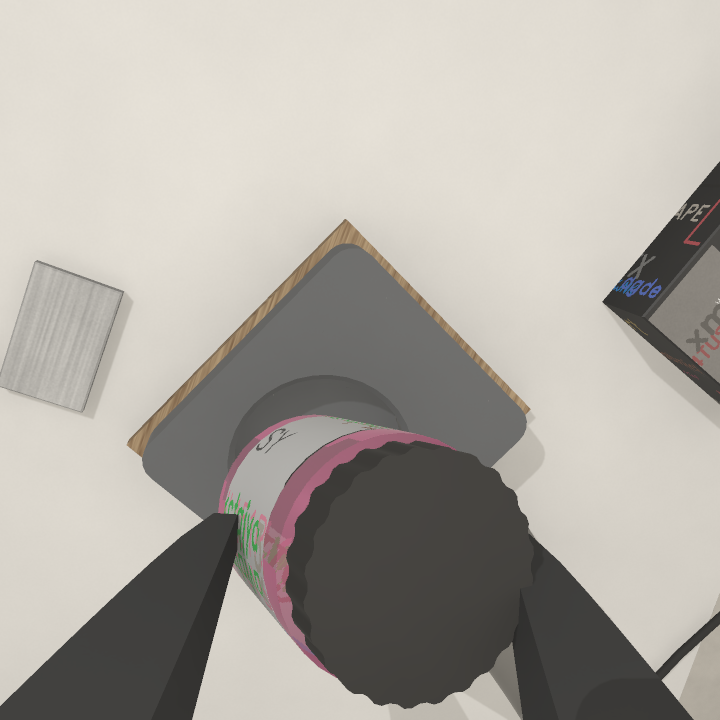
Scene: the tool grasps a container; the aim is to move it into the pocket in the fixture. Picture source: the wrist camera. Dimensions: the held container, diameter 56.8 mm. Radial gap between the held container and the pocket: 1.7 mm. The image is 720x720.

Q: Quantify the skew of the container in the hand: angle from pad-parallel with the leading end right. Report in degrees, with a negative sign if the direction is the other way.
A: -25
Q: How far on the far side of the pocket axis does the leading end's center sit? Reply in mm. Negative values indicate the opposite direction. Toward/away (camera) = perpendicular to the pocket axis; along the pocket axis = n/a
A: 0
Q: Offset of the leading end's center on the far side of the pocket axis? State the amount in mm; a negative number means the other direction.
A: 0
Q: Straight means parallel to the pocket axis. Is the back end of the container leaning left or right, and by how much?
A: Right, 17°
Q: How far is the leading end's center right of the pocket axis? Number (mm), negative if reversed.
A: -7
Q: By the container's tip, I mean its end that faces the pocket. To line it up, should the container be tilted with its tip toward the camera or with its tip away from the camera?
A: Tilt it 12° with its tip toward the camera.
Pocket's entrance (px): (322, 464)
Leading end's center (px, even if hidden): (309, 507)
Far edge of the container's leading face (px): (330, 588)
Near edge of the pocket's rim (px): (307, 382)
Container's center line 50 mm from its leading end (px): (377, 547)
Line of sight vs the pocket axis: 24 degrees
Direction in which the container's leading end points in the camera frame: [-0.39, 0.00, 0.92]
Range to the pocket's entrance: 24.6 cm
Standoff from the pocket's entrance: 28 mm
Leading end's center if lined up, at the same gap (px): (330, 501)
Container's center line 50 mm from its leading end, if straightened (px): (324, 603)
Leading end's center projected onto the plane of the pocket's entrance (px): (303, 469)
